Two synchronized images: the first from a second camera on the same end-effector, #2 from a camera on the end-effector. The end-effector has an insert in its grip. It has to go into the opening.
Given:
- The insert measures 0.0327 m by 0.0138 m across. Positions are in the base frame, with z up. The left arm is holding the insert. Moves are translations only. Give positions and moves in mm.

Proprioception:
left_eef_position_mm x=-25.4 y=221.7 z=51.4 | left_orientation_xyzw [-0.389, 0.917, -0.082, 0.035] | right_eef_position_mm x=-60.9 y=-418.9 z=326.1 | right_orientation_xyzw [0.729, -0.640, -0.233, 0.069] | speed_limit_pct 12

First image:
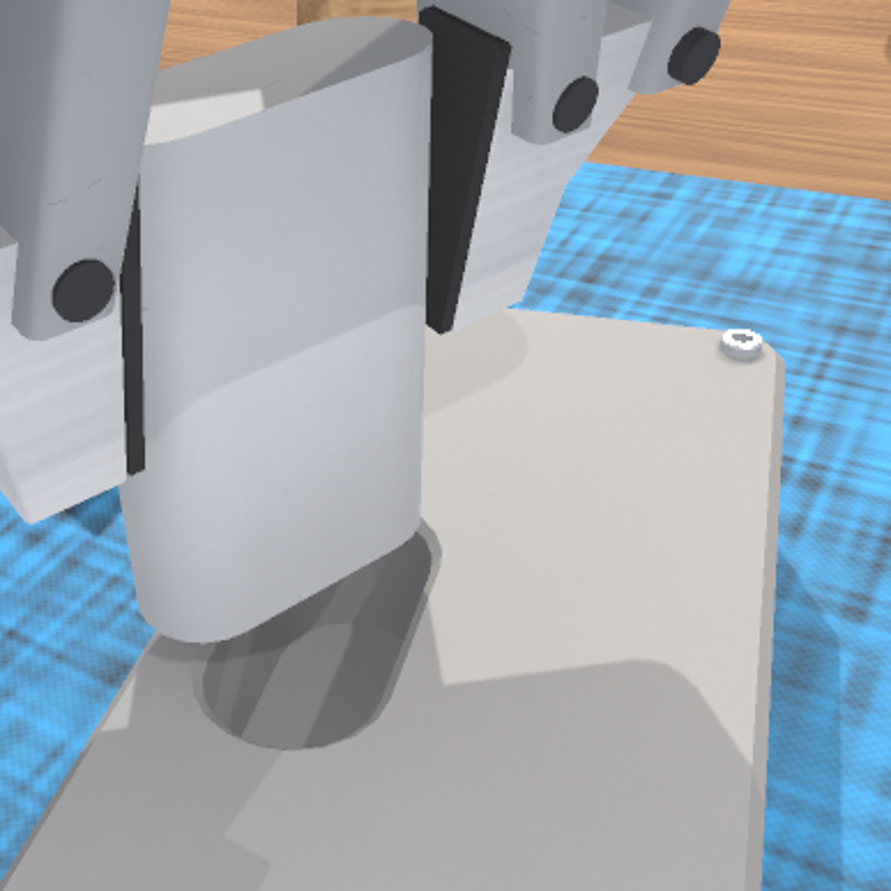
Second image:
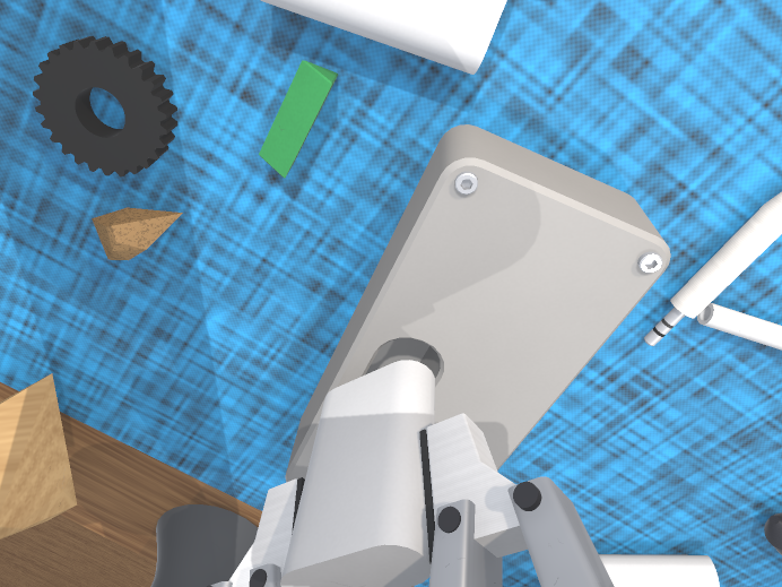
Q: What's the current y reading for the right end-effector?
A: -418.9 mm
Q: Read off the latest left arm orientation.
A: [-0.389, 0.917, -0.082, 0.035]
